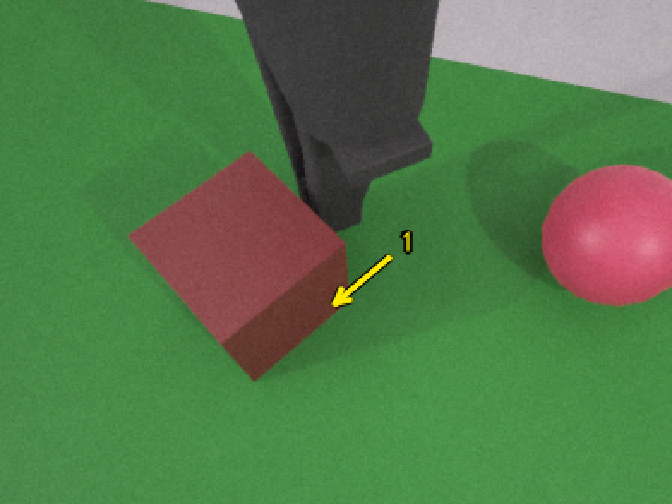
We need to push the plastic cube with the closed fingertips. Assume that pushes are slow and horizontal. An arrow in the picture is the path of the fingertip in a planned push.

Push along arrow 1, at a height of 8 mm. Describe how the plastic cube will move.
It slides, and turns clockwise by about 20° (seen from above).
